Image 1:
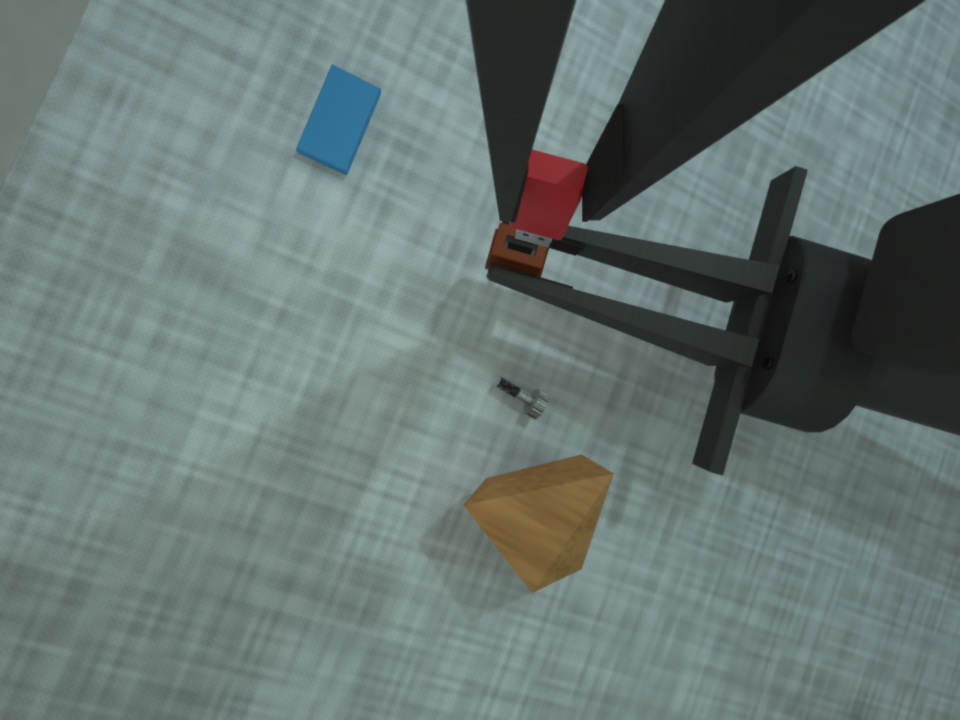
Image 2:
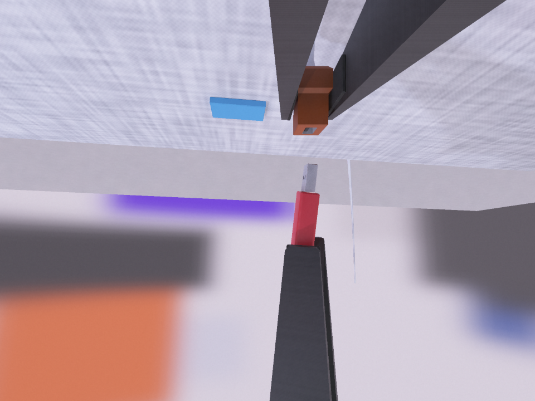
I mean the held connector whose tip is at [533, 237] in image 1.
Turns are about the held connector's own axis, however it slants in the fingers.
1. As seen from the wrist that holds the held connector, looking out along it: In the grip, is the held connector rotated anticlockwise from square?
No
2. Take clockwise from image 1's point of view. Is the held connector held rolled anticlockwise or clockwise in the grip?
Clockwise
